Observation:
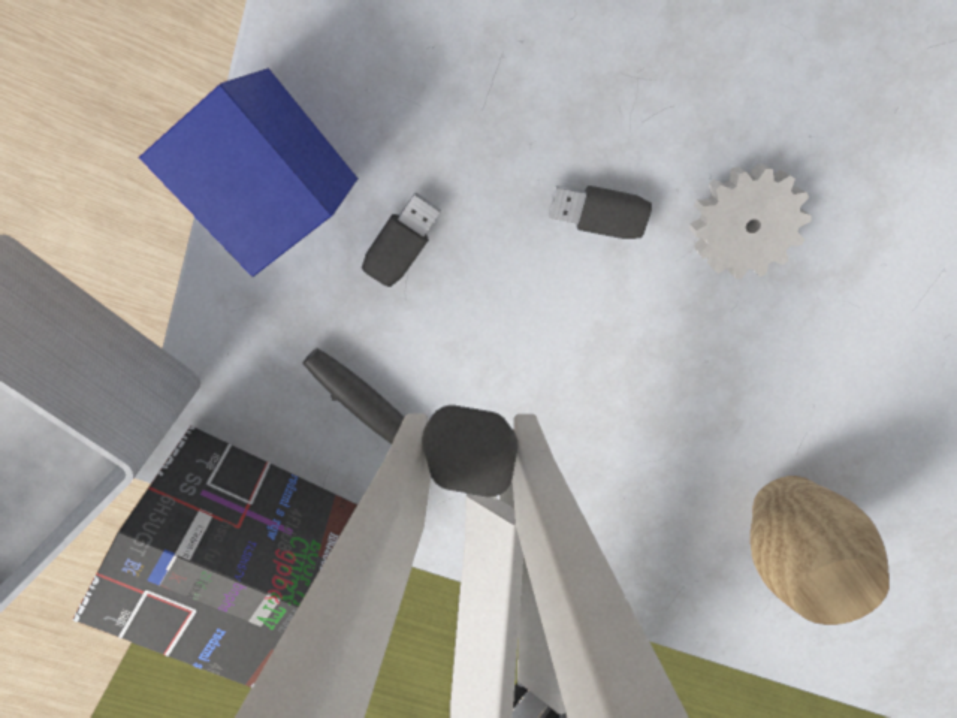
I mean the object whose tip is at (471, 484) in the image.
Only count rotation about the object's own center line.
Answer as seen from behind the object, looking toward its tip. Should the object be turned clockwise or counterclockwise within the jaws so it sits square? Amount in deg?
10.3° counterclockwise
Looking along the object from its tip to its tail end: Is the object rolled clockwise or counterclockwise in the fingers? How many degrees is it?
10.3° counterclockwise
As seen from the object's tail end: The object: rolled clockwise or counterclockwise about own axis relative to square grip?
clockwise
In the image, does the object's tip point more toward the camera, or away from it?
away
